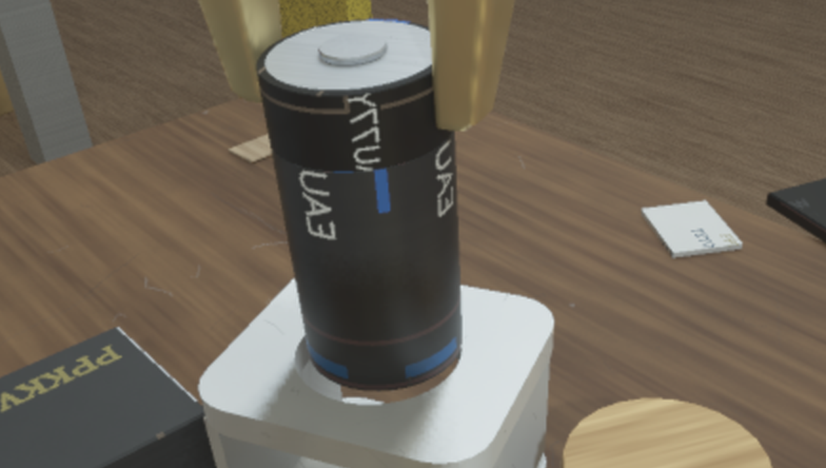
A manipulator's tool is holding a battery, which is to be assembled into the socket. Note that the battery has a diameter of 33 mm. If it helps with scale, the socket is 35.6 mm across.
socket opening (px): [378, 350]
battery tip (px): [385, 342]
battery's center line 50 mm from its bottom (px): [360, 116]
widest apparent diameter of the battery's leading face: 154 px
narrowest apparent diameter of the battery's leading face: 94 px
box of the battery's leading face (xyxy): [308, 297, 462, 392]
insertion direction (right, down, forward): [0.06, 0.76, 0.65]

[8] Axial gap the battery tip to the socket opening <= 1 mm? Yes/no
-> yes
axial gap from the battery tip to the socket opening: 1 mm
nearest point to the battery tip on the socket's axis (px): [377, 348]
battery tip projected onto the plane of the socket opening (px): [385, 344]

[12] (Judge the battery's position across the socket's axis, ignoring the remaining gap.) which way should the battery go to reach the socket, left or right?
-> left

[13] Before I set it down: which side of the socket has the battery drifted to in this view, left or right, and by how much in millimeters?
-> Right, 2 millimeters

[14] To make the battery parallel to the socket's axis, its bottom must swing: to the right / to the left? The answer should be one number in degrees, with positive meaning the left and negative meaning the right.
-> 1

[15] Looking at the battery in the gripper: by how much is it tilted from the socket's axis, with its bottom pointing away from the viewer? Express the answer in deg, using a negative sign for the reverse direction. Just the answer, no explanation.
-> 2

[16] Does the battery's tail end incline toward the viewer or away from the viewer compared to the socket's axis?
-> toward

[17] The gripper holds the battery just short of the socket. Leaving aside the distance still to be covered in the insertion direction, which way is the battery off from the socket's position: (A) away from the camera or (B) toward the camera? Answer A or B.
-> A

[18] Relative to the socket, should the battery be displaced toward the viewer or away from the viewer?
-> Toward the viewer
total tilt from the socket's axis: 2°
